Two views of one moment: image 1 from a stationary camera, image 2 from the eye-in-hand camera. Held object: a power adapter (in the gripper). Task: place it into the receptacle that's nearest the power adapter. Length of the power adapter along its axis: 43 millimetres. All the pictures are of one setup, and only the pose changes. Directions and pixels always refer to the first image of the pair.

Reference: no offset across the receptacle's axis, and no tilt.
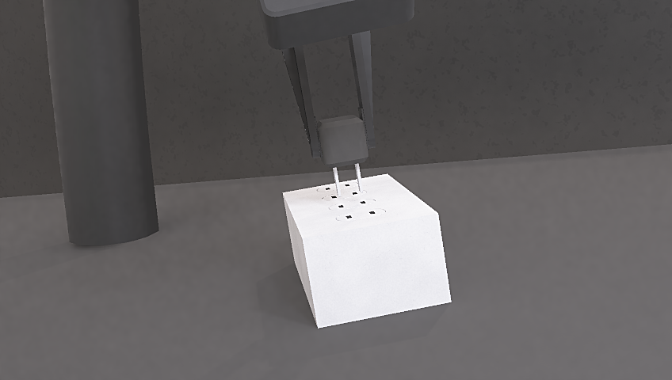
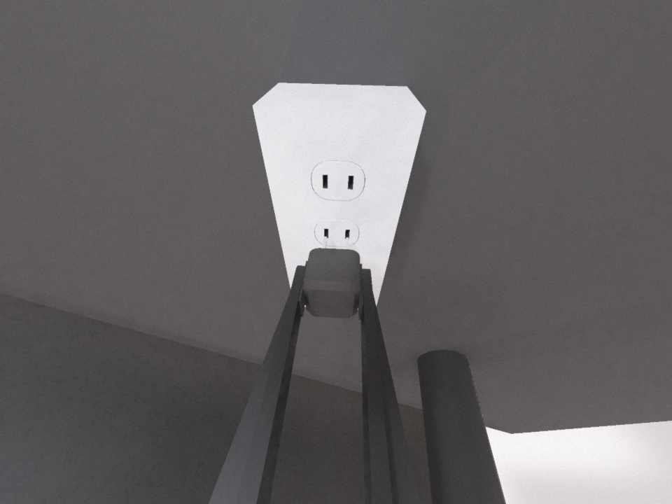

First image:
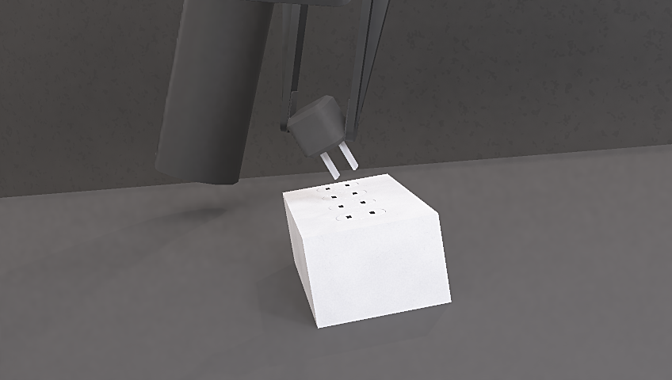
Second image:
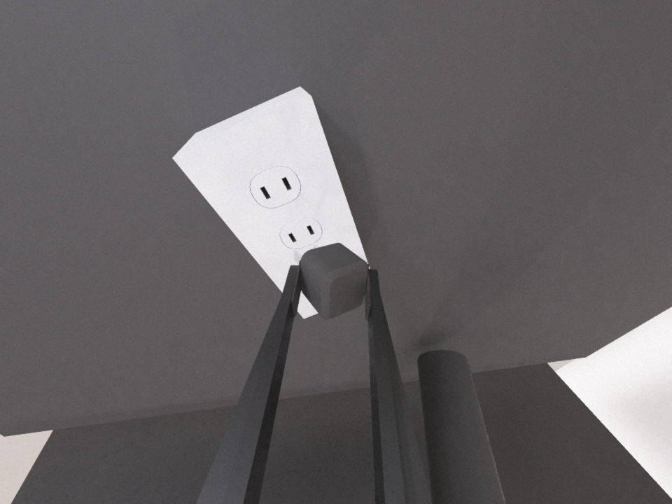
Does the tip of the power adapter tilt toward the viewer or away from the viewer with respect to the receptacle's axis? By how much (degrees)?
away, 2 deg
